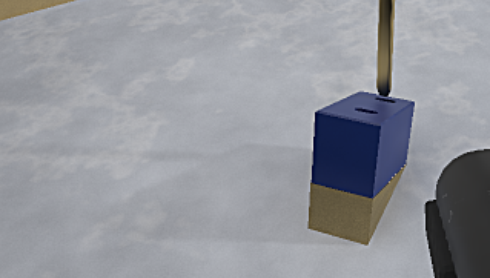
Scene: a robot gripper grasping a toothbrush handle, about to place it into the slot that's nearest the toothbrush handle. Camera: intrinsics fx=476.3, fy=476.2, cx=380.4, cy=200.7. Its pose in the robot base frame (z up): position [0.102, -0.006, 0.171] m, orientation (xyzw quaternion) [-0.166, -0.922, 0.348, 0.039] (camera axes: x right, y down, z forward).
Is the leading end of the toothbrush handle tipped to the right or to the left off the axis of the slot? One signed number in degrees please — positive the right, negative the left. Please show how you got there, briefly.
Leading end at (383, 95)
30 mm back along its center line: (385, 38)
If it were straight, that would be at (390, 38)
The difference has a component of 4.4 px to the left
At about 1.94 px/mm, that's 4.4 / 1.94 = 2.3 mm
Its rear end leans asin(2.3 / 30) = 4° that way, so its leading end points to the right
So: 4
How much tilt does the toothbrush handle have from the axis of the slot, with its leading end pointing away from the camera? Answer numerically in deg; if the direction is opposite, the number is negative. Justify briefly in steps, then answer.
If it were straight, the toothbrush handle would be seen about 77° from end-on
It's seen about 72° from end-on
Its rear end leans 77 - 72 = 5° nearer to the camera, so its leading end points further from the camera
So: 5
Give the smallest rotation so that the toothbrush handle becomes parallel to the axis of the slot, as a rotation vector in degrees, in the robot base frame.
[3, -6, -1]
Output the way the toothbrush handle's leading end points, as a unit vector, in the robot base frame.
[0.18, 0.28, -0.94]
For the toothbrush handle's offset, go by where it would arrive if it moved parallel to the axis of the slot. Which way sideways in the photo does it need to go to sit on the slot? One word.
right
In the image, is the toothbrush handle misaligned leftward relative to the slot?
Yes
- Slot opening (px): (385, 100)
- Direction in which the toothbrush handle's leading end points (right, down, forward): [-0.03, 0.86, 0.50]
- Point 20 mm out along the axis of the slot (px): (389, 62)
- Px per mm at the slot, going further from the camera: 0.4
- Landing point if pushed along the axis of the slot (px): (383, 98)
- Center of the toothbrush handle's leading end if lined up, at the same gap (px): (385, 97)
